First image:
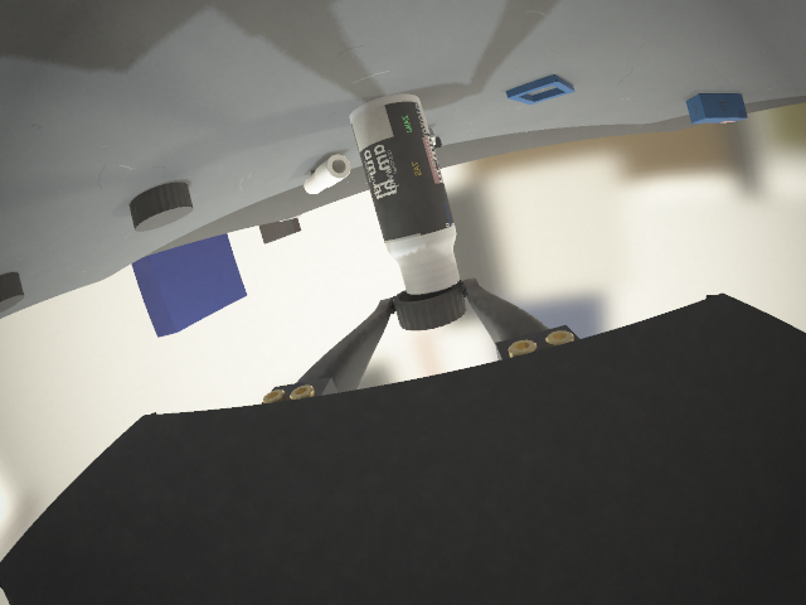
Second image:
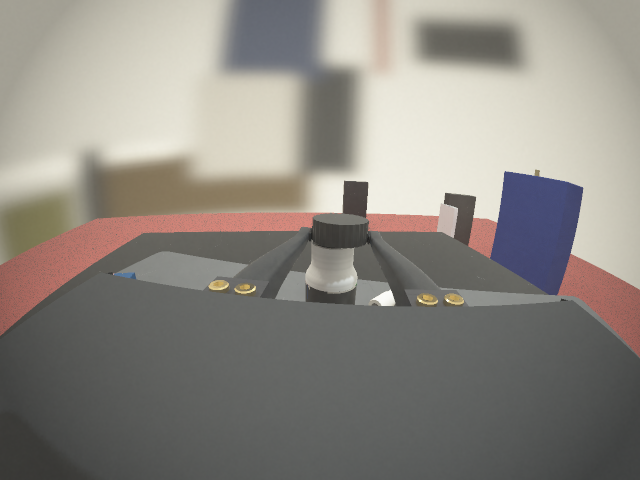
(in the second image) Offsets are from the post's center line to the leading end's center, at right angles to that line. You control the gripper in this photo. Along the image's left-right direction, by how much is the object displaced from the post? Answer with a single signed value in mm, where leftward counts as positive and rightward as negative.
-3.9 mm

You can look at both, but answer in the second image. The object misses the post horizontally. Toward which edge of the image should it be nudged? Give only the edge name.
left
